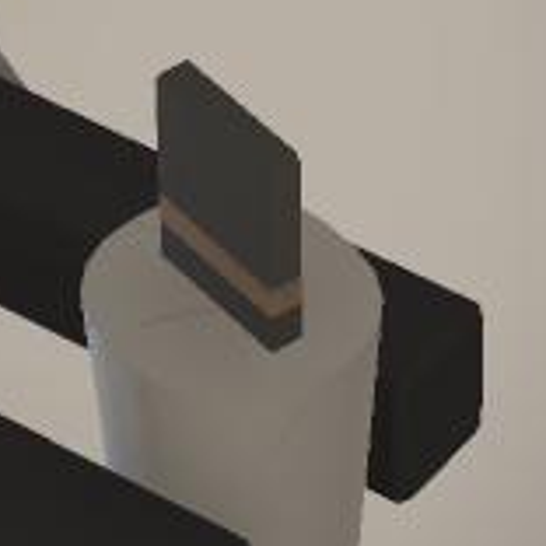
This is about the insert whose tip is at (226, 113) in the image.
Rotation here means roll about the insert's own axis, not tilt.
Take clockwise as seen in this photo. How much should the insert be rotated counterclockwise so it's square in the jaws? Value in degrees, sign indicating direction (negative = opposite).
17
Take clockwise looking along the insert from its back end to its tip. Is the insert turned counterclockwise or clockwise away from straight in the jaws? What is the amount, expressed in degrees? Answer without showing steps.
counterclockwise, 17 degrees
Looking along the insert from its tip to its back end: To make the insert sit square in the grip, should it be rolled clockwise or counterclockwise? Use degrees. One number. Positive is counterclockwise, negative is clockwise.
17
